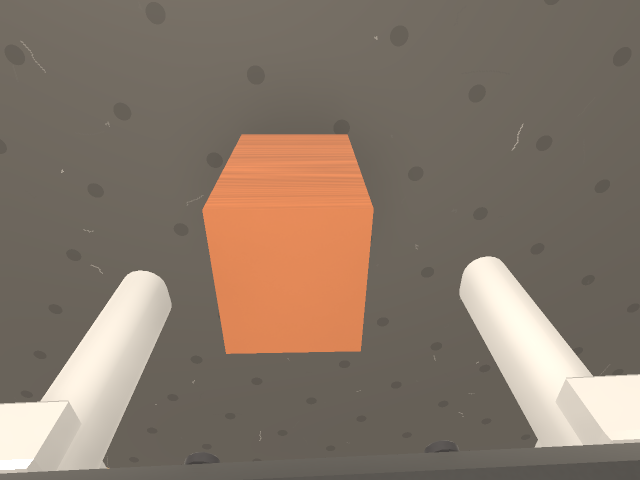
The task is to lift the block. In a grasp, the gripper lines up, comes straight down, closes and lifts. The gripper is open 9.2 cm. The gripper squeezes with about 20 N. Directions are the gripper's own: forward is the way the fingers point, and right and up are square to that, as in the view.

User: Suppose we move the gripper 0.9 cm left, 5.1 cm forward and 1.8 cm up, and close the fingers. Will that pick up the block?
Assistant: Yes

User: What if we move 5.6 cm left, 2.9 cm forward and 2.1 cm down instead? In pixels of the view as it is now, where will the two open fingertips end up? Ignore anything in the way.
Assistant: [63, 293] and [290, 284]
